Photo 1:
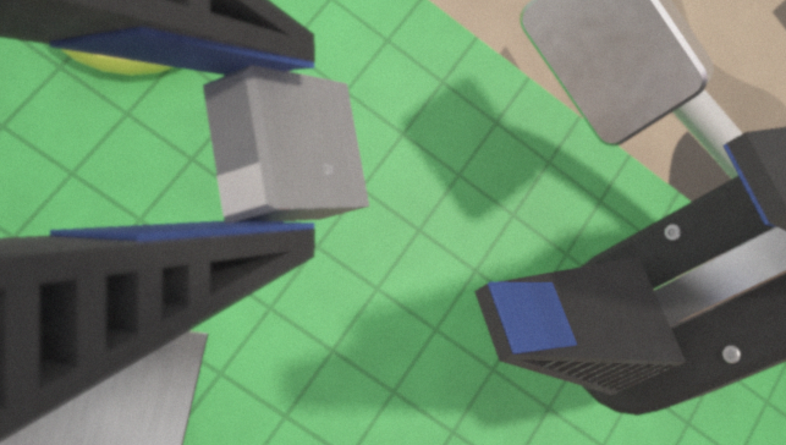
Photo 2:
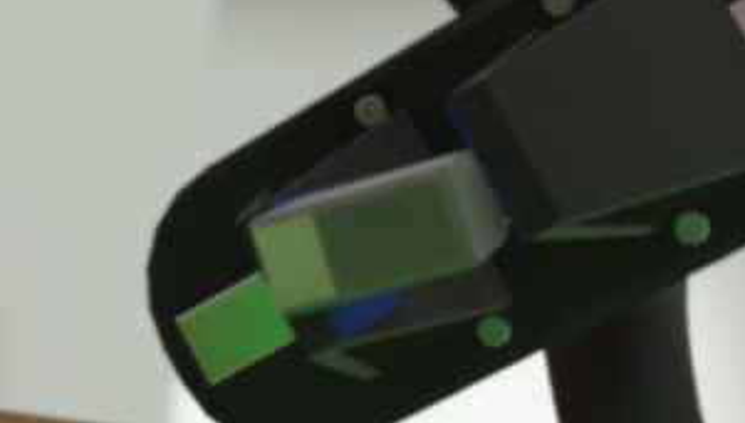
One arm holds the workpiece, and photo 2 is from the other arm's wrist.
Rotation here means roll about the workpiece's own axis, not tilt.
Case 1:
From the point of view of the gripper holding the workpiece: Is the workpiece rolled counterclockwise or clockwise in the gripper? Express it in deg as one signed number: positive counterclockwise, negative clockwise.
13.2

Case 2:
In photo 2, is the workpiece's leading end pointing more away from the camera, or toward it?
Toward

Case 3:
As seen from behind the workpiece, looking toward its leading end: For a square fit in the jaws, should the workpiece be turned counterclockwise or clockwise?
Clockwise

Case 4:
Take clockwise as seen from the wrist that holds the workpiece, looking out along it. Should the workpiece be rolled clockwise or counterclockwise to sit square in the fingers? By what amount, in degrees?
13.2° clockwise

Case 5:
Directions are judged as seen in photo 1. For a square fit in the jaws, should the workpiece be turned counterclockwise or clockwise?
Clockwise
